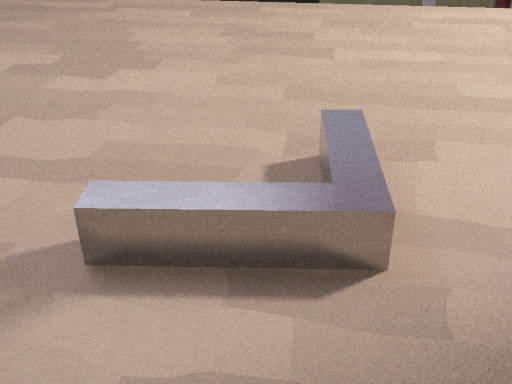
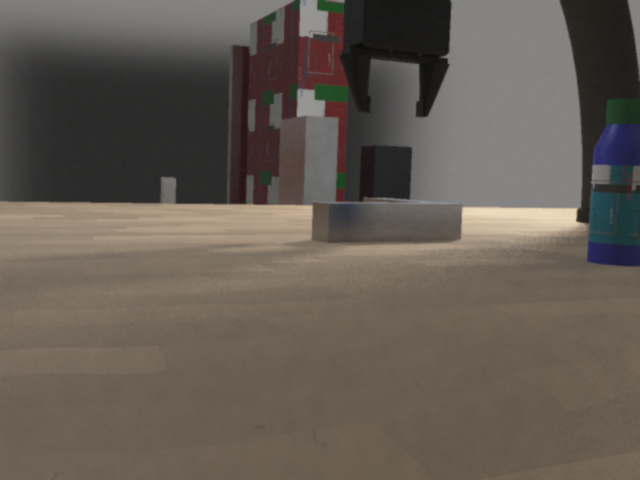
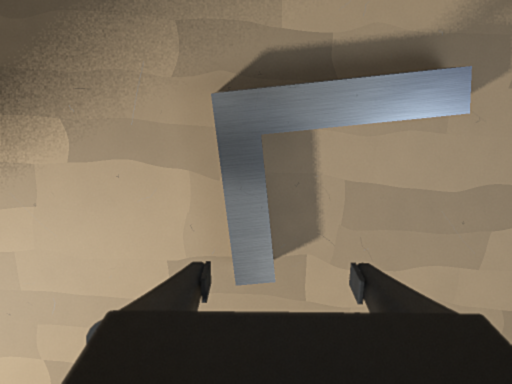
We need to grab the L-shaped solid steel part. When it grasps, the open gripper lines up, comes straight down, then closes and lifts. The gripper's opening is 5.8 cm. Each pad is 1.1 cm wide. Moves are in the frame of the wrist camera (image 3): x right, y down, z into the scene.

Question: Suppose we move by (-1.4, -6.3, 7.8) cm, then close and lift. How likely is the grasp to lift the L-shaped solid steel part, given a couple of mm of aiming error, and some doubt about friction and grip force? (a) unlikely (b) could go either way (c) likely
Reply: b

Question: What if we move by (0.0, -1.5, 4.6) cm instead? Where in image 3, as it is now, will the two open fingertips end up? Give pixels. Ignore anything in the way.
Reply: (220, 226) and (329, 227)

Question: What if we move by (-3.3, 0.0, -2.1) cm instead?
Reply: (115, 283) and (273, 284)
